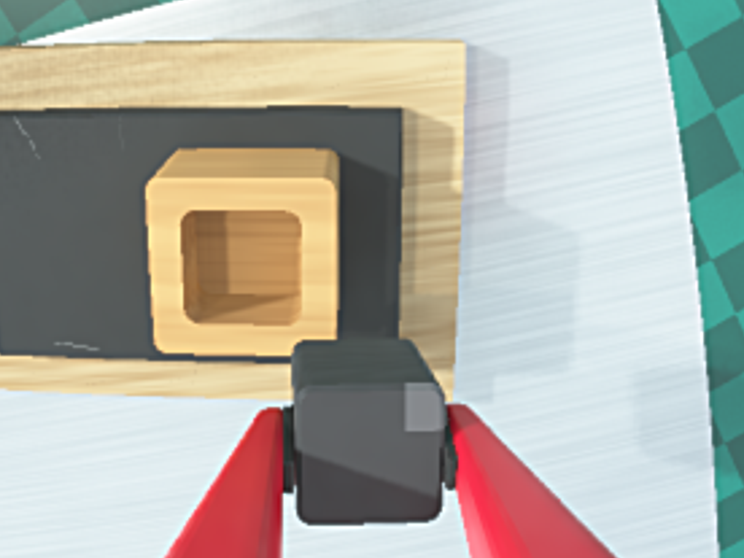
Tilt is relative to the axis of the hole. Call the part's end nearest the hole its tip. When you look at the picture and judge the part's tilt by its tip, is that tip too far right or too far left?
The tip is too far left.
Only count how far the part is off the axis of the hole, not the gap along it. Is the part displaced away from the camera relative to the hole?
Yes
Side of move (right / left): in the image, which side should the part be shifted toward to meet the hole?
Left
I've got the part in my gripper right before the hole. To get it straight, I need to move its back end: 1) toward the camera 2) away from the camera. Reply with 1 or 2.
2
